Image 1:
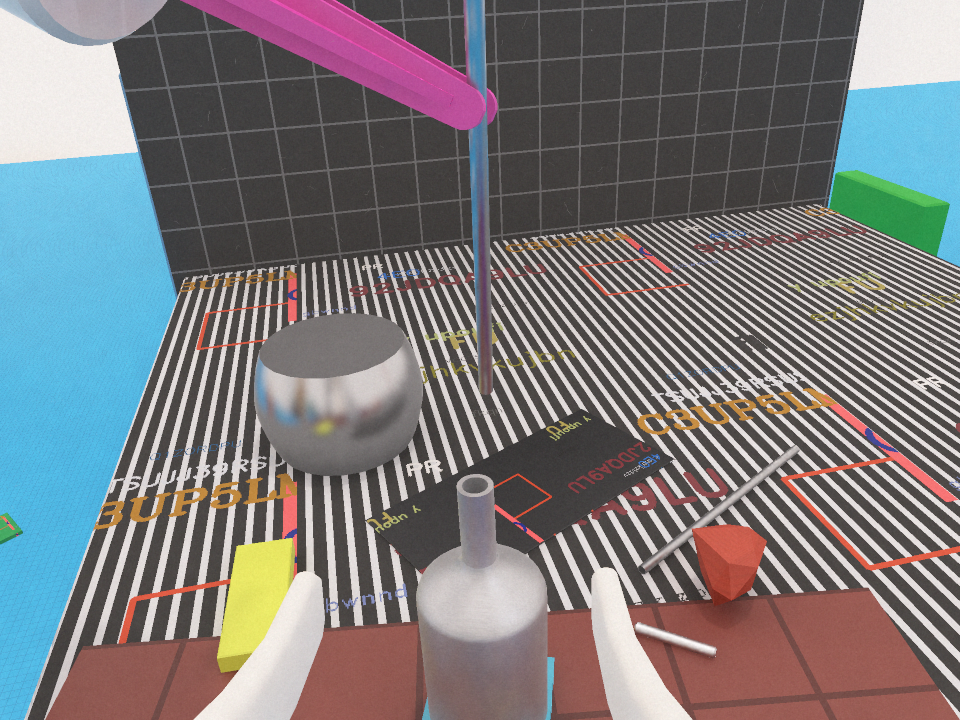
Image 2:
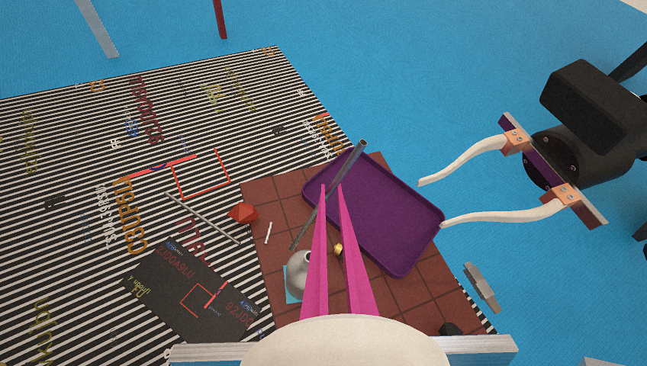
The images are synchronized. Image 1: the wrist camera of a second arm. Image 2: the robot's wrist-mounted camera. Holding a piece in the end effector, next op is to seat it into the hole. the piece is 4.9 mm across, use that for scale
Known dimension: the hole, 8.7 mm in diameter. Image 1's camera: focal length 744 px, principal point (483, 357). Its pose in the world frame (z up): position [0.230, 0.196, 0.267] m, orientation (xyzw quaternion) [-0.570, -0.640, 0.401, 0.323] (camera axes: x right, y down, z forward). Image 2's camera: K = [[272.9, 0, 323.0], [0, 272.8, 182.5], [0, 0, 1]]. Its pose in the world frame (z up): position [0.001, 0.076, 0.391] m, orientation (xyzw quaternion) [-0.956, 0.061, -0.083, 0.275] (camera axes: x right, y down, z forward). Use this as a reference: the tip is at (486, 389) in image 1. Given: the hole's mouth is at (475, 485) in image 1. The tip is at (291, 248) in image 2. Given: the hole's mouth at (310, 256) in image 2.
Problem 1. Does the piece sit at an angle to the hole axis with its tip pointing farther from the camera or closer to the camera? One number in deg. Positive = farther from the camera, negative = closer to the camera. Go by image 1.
+15
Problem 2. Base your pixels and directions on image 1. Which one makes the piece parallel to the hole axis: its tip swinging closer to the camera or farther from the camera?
closer
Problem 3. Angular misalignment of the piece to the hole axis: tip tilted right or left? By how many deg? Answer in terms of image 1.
1° left
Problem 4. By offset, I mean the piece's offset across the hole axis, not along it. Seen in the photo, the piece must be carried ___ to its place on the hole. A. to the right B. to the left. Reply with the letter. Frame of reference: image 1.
B
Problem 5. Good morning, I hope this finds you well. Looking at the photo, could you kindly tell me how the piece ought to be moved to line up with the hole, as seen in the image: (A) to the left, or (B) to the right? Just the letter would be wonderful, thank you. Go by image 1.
A
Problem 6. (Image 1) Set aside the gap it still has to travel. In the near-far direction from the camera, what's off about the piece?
It's too far from the camera.
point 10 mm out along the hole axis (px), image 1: (473, 460)
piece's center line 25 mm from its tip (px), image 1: (484, 334)
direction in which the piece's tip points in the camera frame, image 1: [0.02, 0.73, 0.68]
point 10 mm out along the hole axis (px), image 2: (310, 253)
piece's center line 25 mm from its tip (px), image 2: (299, 237)
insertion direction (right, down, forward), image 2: [-0.13, 0.54, 0.84]
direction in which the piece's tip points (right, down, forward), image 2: [-0.36, 0.58, 0.73]
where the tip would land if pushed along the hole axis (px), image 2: (290, 257)
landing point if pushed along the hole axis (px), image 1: (488, 450)
